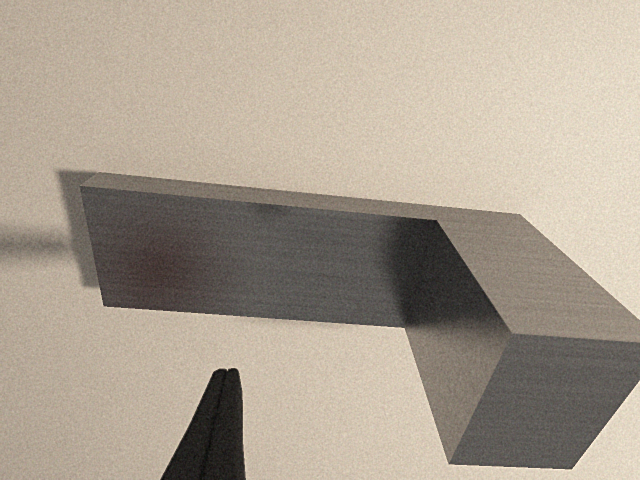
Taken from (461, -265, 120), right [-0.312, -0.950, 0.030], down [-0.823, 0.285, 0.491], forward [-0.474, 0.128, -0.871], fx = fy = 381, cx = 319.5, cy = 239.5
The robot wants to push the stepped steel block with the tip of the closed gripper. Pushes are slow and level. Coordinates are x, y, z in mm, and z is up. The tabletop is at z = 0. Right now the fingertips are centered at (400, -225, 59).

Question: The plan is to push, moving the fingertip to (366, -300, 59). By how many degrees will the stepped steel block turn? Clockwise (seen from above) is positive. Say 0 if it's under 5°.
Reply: 0
